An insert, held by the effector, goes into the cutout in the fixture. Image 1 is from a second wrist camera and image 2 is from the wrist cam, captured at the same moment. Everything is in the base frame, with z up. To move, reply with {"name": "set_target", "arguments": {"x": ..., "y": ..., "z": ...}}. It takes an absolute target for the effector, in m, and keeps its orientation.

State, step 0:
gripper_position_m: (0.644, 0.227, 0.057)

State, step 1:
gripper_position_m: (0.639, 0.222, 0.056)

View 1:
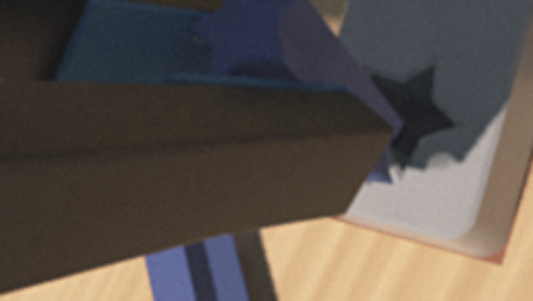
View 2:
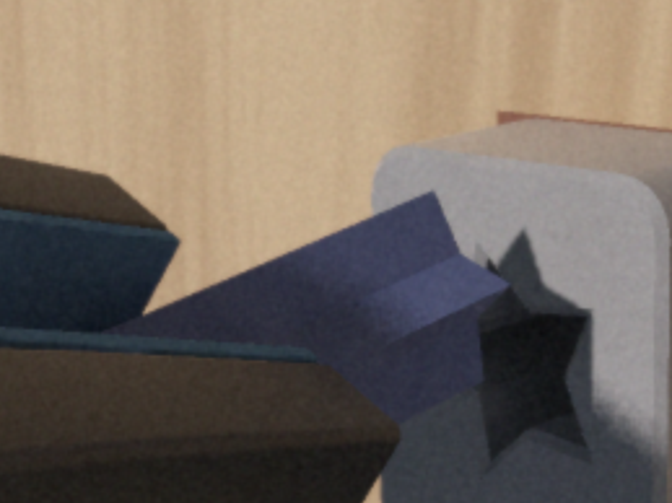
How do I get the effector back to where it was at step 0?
{"name": "set_target", "arguments": {"x": 0.644, "y": 0.227, "z": 0.057}}
